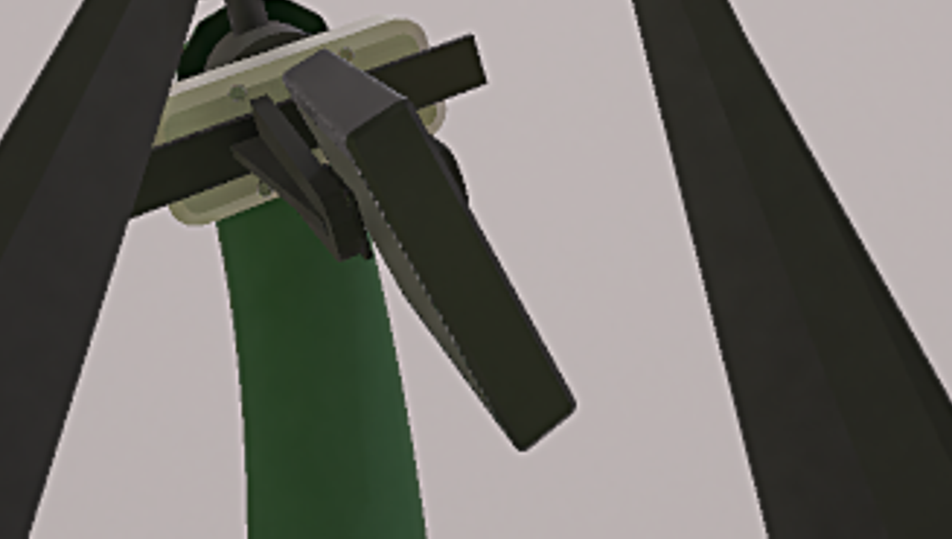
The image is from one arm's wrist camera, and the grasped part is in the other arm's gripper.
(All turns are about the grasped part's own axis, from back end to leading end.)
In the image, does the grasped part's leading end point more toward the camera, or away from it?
toward
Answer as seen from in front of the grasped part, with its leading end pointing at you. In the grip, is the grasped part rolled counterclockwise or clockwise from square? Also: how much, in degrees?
counterclockwise, 12.8°
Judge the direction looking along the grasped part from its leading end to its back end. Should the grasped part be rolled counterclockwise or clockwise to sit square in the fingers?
clockwise
